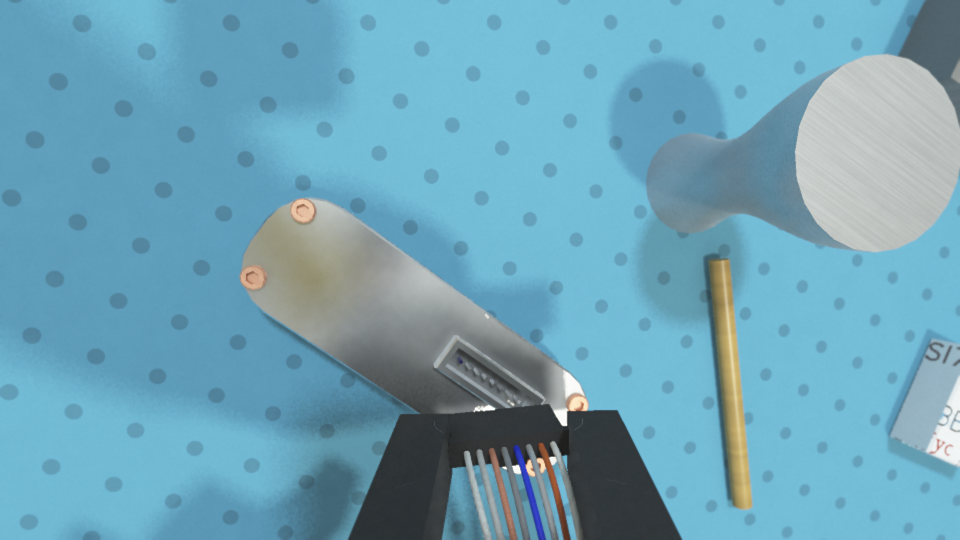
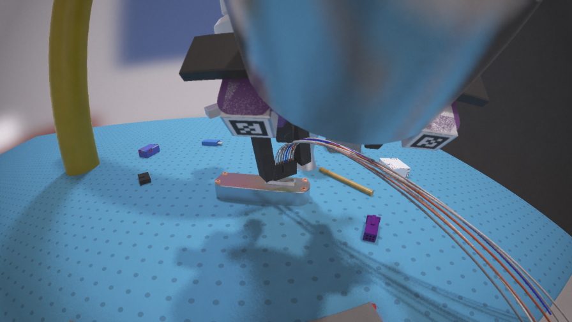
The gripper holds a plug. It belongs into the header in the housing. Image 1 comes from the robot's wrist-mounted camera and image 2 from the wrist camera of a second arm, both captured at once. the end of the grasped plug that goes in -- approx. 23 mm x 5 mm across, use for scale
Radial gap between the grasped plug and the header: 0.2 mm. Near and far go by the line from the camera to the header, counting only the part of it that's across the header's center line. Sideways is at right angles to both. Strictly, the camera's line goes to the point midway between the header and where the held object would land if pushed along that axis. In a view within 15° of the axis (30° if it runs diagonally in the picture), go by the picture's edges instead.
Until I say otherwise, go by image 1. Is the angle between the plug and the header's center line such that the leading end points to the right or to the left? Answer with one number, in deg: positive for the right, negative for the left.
4.8
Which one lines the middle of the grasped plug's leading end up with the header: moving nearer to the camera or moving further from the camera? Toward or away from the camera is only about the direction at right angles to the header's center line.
Nearer
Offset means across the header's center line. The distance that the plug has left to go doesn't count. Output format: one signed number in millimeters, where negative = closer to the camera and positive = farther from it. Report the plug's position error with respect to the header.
6.0
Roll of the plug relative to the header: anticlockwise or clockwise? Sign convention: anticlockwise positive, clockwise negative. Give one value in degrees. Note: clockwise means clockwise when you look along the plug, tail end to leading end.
40.4
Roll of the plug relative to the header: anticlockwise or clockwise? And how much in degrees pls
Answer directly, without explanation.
Anticlockwise, 40.4 degrees
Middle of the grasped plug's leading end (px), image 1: (499, 418)
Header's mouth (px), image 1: (491, 384)
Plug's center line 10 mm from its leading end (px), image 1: (506, 439)
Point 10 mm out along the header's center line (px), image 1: (500, 397)
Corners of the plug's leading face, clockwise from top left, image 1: (448, 413), (548, 403), (549, 423), (449, 434)
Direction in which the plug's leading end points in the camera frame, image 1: [-0.11, -0.14, 0.98]
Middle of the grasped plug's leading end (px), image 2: (284, 176)
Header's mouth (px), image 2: (280, 179)
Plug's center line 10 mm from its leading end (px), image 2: (284, 166)
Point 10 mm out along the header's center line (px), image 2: (280, 169)
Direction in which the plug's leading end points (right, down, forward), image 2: [0.01, 0.89, 0.45]
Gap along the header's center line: 5.2 mm
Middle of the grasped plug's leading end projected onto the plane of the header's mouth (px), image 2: (284, 181)
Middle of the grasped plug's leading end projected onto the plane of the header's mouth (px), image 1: (494, 410)
